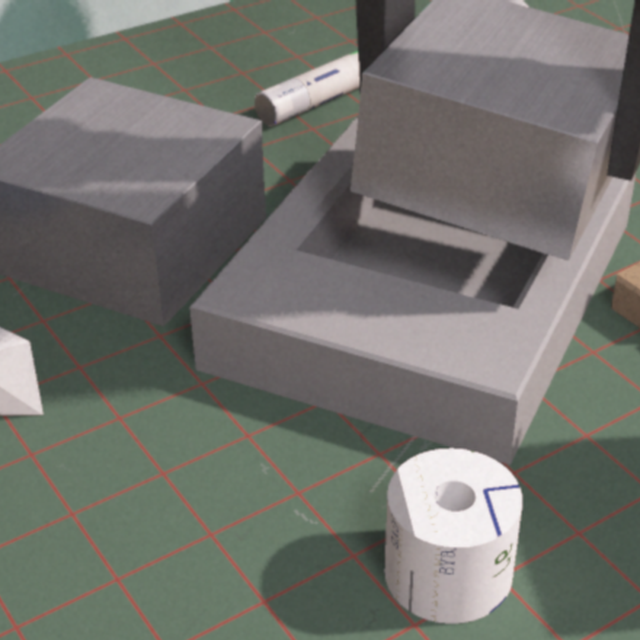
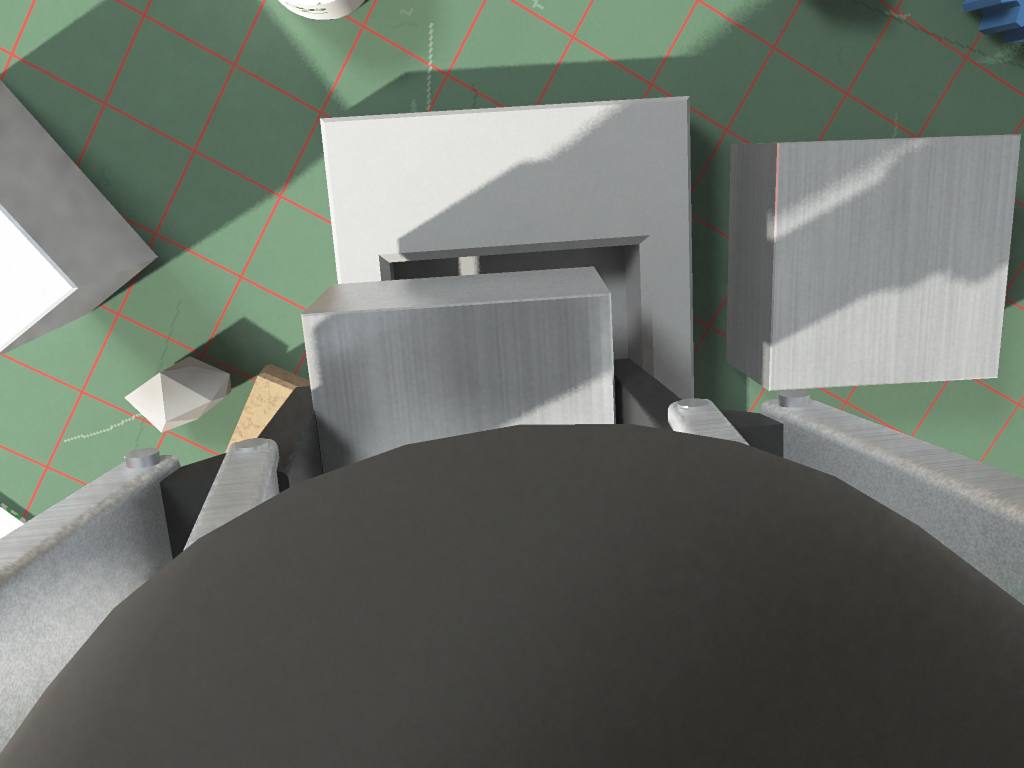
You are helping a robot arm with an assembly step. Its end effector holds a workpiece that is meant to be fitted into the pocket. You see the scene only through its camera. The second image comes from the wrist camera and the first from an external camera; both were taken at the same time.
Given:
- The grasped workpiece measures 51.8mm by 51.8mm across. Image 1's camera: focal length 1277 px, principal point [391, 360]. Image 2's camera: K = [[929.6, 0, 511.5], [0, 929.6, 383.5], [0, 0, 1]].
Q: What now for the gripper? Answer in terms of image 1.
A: Tilt the workpiece's rear end 5° to the left, pivoting on its leading end. Shift the workpiece 12 mm to the left and 3 mm further from the camera. Then slide it straight in.
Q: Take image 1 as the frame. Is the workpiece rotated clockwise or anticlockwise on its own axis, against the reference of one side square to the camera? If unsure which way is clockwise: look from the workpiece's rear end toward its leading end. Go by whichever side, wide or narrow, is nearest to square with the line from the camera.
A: Clockwise
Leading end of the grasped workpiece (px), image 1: [494, 172]
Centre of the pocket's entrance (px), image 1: [442, 212]
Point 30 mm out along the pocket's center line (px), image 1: [449, 103]
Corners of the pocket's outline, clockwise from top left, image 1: [383, 137], [579, 183], [512, 302], [294, 244]
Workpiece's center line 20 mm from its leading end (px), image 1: [508, 96]
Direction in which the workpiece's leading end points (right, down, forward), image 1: [-0.11, 0.75, 0.65]
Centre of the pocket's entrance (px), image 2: [524, 377]
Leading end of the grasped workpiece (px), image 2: [472, 400]
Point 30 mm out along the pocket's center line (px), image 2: [540, 414]
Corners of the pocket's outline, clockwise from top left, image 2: [389, 263], [641, 245], [648, 481], [411, 503]
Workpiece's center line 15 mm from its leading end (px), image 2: [470, 423]
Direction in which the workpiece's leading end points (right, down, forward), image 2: [-0.01, -0.27, 0.96]
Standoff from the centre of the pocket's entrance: 15 mm
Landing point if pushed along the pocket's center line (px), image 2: [469, 383]
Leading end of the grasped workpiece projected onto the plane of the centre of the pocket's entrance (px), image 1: [489, 223]
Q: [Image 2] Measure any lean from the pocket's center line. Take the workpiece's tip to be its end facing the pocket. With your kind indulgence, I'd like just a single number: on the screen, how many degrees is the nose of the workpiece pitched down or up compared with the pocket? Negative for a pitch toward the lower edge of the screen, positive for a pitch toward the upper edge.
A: +2°
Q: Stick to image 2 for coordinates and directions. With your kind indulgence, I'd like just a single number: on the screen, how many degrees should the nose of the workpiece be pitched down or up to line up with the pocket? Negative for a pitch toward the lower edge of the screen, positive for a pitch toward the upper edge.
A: -2°
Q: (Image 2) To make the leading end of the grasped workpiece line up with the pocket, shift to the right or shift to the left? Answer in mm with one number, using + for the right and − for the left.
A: 12
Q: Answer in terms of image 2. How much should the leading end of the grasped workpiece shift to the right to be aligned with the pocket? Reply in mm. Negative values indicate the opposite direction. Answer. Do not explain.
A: 12
